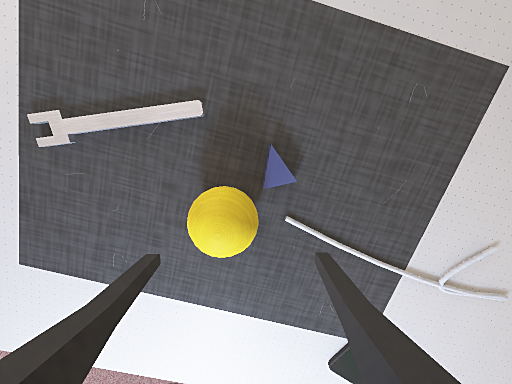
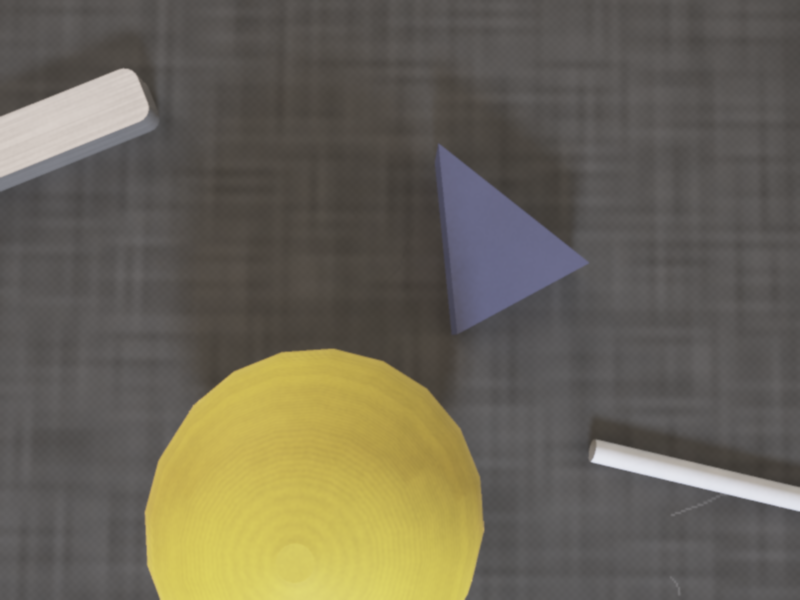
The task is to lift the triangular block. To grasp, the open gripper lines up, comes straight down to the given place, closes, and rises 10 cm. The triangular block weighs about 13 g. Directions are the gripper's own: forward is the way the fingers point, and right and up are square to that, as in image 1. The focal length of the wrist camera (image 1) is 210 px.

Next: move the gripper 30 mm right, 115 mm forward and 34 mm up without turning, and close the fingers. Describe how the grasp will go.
A finger catches its edge, and pushes it aside.

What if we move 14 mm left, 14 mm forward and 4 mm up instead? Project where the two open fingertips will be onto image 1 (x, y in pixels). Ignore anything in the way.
(145, 238) and (284, 237)

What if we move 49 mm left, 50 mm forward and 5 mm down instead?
(125, 227) and (231, 226)

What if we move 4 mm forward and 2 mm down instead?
(163, 257) and (312, 256)

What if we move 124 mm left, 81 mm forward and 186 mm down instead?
(100, 369) and (172, 368)

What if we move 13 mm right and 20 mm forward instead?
(196, 239) and (327, 238)

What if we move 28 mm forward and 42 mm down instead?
(185, 290) and (300, 289)

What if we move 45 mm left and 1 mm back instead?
(70, 259) and (225, 258)

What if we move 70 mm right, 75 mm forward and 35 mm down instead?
(279, 246) and (367, 245)
